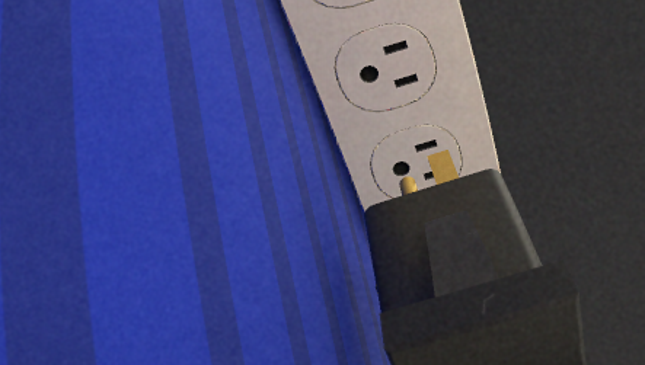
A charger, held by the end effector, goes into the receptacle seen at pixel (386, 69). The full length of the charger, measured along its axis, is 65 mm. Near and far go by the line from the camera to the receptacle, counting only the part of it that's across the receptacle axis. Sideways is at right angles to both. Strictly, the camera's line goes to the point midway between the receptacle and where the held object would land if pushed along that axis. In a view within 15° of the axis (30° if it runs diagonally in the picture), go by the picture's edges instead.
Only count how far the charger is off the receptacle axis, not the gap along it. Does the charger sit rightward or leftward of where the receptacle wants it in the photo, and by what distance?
Rightward, 2 mm
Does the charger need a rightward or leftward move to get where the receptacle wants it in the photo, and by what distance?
Leftward, 2 mm
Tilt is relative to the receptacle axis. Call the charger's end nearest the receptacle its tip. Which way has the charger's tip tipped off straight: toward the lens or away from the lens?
Toward the lens, by 3°.
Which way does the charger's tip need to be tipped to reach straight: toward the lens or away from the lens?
Away from the lens, by 3°.
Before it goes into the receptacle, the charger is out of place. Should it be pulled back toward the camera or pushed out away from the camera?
Pulled back
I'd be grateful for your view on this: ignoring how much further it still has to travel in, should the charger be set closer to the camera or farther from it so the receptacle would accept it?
closer
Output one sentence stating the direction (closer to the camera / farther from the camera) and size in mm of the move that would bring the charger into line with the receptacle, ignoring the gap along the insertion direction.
Move it 17 mm closer to the camera.
